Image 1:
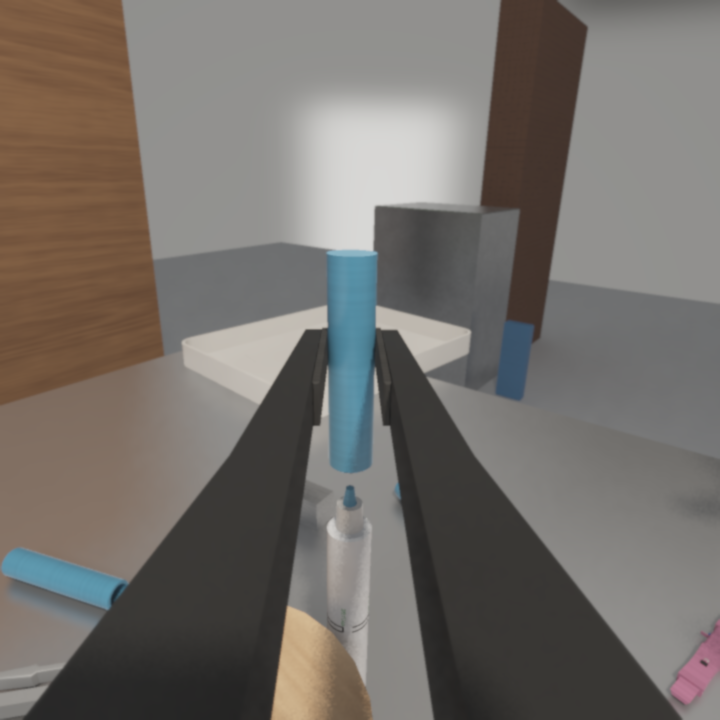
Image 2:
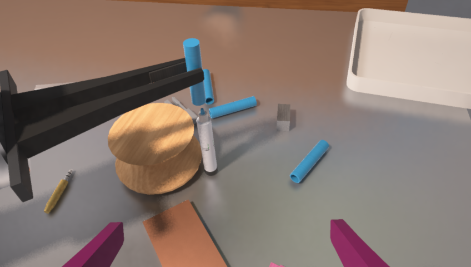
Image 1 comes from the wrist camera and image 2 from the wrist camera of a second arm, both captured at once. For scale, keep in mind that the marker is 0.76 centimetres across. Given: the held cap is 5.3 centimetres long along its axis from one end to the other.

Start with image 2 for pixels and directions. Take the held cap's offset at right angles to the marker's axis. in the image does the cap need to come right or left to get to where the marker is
right
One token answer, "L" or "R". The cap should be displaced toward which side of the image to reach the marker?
R
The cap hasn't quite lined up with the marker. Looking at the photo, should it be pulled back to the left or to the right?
It should be pulled back to the right.
